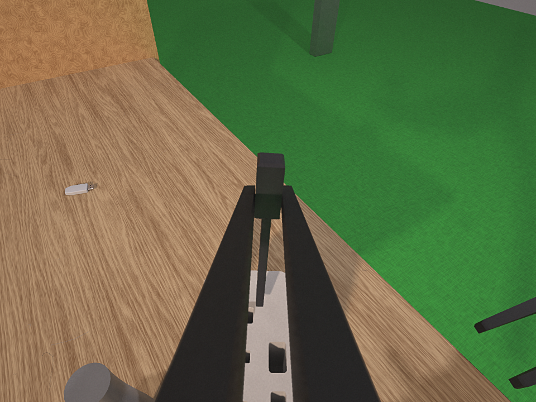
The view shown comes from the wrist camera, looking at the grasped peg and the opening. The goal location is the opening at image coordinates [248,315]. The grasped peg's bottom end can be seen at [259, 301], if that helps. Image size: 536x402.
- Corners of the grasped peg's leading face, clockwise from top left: [255, 295], [263, 295], [263, 307], [255, 306]
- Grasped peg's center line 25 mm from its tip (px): [262, 266]
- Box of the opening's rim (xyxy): [243, 307, 253, 323]
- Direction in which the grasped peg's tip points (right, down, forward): [-0.07, 0.81, 0.58]
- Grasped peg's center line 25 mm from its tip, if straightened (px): [259, 273]
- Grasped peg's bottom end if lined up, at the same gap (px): [248, 310]

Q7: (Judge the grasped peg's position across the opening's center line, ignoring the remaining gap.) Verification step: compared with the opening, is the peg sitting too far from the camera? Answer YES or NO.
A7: YES

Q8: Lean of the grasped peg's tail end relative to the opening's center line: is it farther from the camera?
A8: Yes

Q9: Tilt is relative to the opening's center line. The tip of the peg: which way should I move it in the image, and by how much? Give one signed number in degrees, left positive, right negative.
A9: -3°
